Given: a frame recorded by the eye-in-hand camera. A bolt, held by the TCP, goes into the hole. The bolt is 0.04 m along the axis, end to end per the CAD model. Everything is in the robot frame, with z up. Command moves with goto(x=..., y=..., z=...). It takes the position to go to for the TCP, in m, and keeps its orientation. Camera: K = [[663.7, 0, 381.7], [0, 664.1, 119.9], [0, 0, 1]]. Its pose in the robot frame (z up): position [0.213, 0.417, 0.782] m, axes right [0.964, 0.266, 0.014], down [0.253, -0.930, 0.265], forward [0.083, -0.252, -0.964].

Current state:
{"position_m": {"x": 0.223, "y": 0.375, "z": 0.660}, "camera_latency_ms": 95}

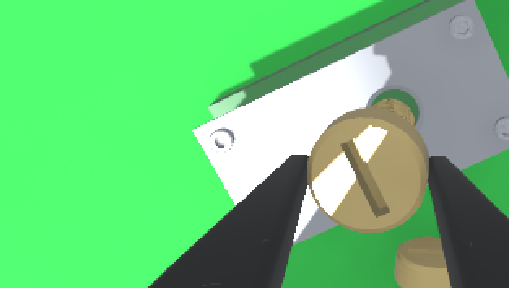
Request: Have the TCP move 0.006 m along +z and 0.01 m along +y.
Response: goto(x=0.223, y=0.385, z=0.666)
